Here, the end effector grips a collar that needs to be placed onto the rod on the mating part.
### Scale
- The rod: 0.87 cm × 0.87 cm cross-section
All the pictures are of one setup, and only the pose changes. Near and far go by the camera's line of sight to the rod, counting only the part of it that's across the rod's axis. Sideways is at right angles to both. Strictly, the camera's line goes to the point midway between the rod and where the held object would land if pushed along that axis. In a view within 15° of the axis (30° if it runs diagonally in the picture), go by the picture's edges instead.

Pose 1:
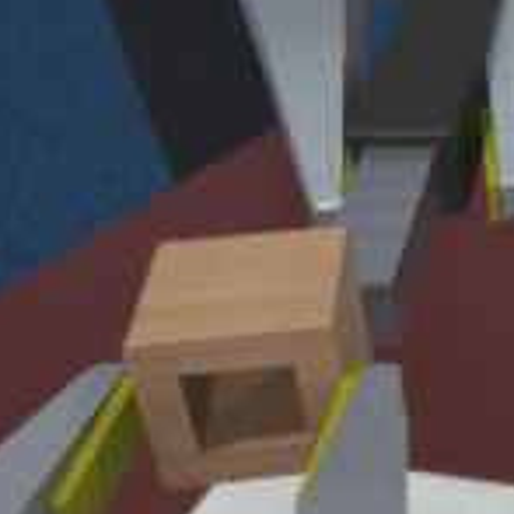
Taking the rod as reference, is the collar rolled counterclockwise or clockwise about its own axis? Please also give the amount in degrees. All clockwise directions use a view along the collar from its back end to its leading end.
0 deg
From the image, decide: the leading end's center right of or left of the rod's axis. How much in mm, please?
left, 8.5 mm
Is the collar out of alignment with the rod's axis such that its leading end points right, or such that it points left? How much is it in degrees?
left, 8 deg
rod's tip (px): x=354, y=316

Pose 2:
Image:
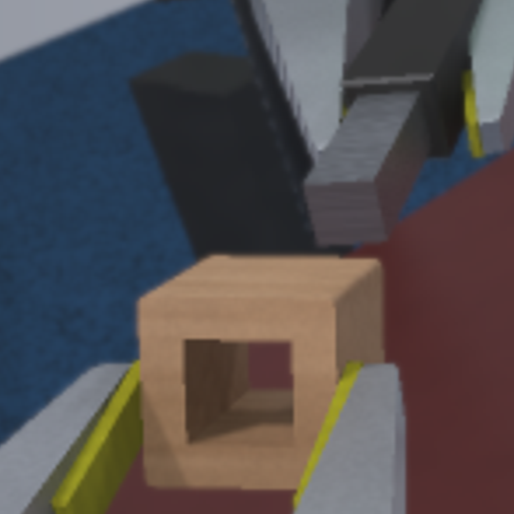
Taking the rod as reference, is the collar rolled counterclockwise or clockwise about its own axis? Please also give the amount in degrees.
clockwise, 5 deg
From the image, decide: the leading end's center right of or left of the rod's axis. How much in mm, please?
right, 2.0 mm
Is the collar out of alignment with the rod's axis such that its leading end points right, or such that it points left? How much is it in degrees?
right, 10 deg
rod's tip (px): x=345, y=213

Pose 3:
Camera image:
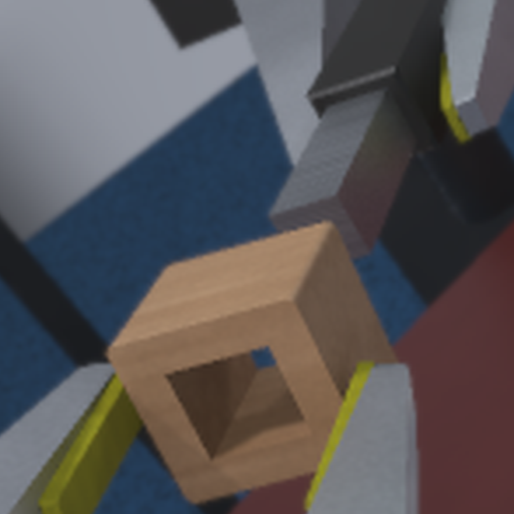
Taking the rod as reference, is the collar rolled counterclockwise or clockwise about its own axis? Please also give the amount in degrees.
clockwise, 4 deg
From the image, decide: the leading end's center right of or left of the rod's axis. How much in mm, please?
right, 0.3 mm
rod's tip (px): x=319, y=235

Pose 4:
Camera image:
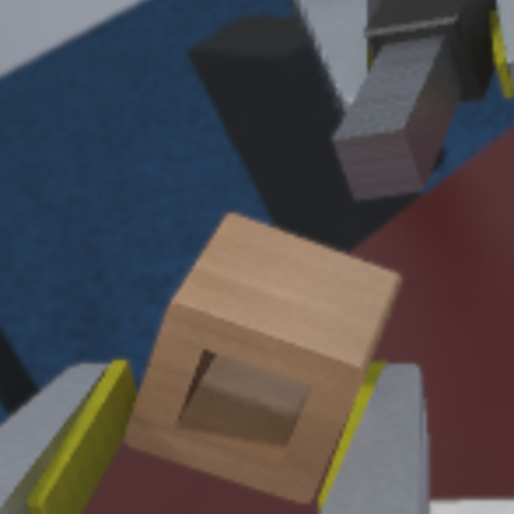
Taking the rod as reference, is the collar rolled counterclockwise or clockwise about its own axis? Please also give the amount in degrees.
clockwise, 35 deg
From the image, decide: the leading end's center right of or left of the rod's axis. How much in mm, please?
left, 1.8 mm
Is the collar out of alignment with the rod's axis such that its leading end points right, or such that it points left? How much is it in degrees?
right, 1 deg
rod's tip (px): x=378, y=165

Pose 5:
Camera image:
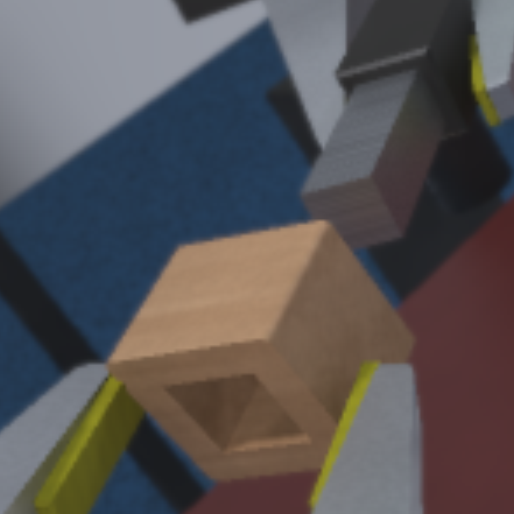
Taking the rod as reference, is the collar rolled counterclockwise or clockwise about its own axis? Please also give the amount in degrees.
counterclockwise, 2 deg
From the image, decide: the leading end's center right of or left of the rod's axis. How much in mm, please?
left, 1.6 mm
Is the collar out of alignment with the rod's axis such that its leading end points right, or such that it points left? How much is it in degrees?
right, 2 deg
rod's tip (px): x=351, y=216

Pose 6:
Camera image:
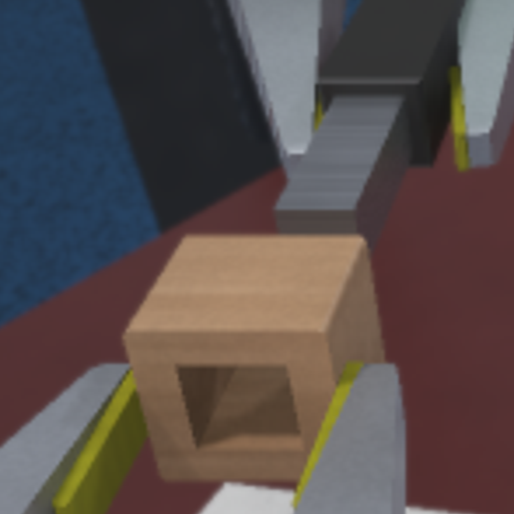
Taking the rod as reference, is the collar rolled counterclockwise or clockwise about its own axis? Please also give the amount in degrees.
0 deg
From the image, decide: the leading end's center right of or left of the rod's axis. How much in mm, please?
0.0 mm
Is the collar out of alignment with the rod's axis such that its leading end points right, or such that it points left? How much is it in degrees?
0 deg
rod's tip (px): x=319, y=242

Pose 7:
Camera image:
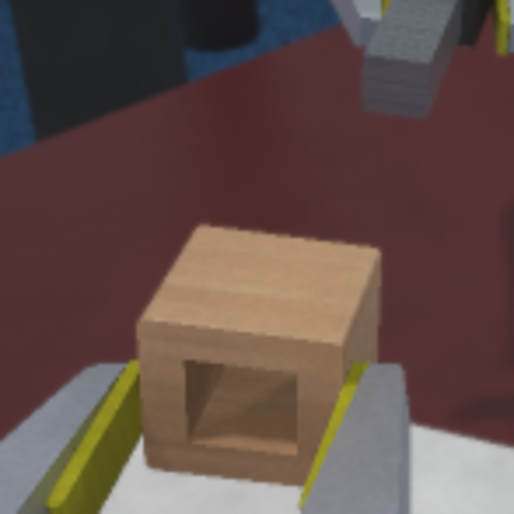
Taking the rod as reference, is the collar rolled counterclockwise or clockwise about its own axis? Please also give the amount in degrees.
0 deg
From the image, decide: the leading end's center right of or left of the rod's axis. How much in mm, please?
left, 0.4 mm
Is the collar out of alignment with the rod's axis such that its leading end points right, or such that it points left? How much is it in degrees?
0 deg
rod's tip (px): x=395, y=87

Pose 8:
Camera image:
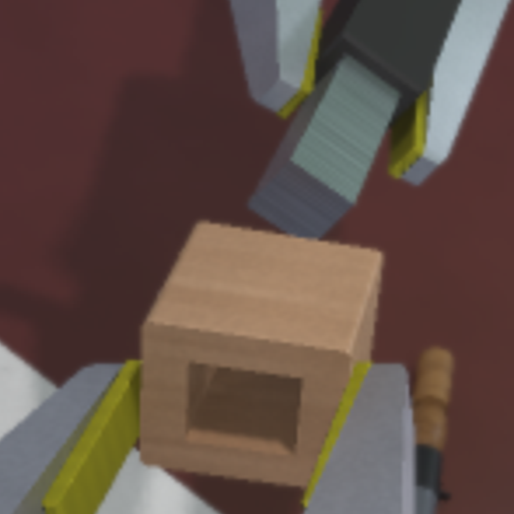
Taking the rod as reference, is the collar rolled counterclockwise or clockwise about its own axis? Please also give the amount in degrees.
counterclockwise, 31 deg
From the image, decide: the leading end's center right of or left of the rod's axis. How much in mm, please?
right, 3.0 mm
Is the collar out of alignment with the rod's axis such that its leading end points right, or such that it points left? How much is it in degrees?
left, 2 deg
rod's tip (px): x=300, y=205
